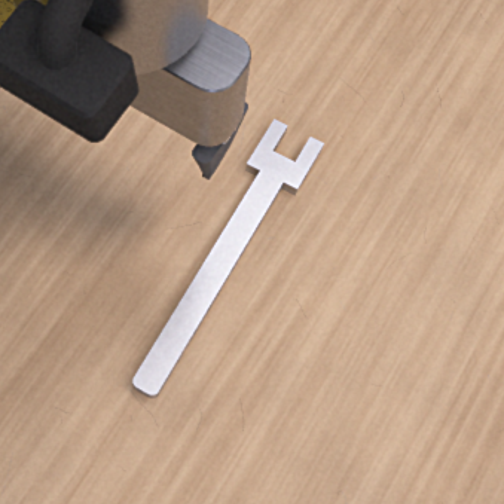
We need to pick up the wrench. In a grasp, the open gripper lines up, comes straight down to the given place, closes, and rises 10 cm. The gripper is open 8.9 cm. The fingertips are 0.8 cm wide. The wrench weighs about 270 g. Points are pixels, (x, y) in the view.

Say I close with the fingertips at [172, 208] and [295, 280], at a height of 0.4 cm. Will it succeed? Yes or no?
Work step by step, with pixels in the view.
Way in: clear.
The fingers overlap it by 0.5 cm from their tips.
Width at the pads: 1.6 cm
Once gripped, the pads press on it head-on.
Weight: about 270 g
Center of mass: [232, 244], 0.1 cm horizontally from the middle of where it's gripped
The pads can hold that.
Answer: Yes
